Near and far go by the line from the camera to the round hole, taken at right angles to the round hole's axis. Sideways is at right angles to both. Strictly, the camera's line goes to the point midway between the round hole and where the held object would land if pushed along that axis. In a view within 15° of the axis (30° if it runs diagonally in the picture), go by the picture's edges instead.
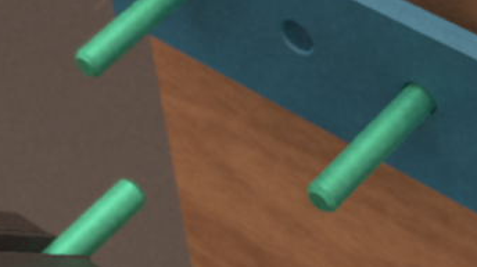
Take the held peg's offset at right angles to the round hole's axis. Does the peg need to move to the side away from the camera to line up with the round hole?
No
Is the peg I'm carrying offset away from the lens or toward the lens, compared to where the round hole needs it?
It's offset away from the lens.
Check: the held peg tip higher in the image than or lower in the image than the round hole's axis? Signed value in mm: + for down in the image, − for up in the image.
0.3
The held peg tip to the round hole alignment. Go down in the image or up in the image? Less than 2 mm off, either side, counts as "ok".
ok
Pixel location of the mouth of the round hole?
(296,37)
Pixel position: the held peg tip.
(135,189)
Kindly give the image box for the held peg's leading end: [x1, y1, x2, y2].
[126, 180, 144, 199]
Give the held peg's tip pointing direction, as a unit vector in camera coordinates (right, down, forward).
[0.67, -0.61, 0.42]
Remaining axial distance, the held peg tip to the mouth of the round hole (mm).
35.8 mm
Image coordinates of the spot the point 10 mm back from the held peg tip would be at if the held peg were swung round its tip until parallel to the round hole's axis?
(88,234)
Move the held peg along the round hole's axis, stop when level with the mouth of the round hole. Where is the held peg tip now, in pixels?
(291,44)
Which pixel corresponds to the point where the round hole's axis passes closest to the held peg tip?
(139,183)
